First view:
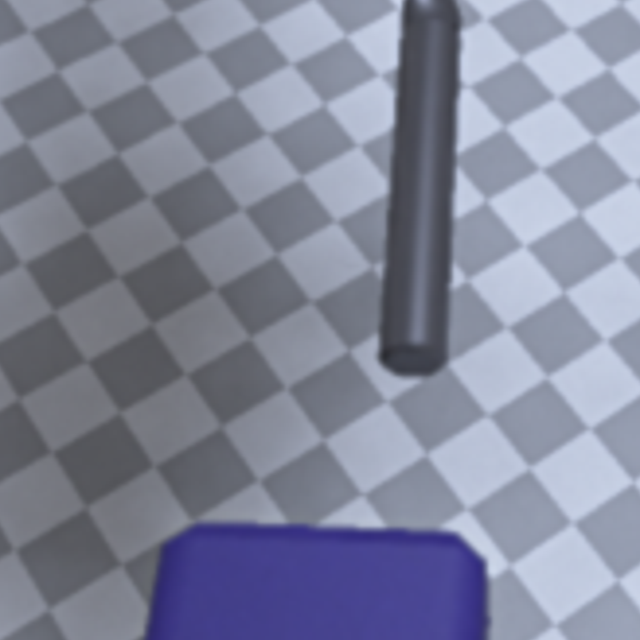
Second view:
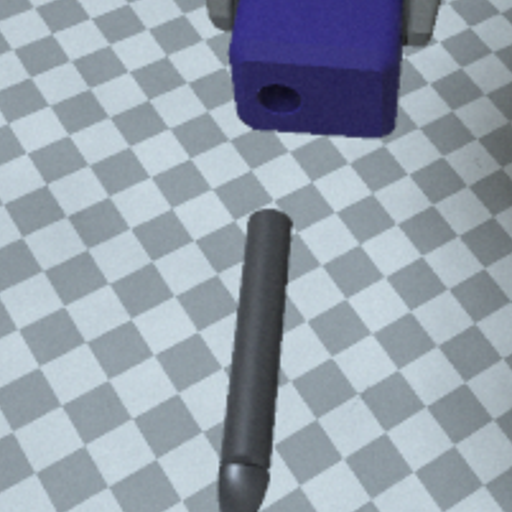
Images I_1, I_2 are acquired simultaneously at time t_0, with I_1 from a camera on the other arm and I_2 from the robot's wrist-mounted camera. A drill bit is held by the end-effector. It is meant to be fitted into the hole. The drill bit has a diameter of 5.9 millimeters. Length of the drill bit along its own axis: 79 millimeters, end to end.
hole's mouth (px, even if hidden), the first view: (401, 566)
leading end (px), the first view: (412, 365)
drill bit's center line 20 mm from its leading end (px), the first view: (423, 169)
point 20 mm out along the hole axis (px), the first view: (426, 336)
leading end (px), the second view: (270, 218)
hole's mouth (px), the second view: (279, 100)
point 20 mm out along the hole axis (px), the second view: (259, 214)
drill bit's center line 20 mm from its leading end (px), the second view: (257, 350)
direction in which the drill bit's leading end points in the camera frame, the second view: [-0.02, -0.82, 0.57]
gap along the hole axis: 19 mm
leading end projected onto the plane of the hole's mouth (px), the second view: (288, 113)
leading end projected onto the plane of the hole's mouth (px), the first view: (388, 578)
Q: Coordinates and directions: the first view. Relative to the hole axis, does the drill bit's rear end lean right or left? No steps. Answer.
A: left
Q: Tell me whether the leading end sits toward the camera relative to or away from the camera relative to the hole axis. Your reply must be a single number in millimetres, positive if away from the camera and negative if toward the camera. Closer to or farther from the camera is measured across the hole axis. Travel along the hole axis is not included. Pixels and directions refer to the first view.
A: 3
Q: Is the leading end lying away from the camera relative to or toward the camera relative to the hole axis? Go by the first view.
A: away
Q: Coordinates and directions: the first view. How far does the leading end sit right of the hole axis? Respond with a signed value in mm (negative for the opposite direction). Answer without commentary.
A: -1
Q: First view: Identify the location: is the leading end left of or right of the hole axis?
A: left
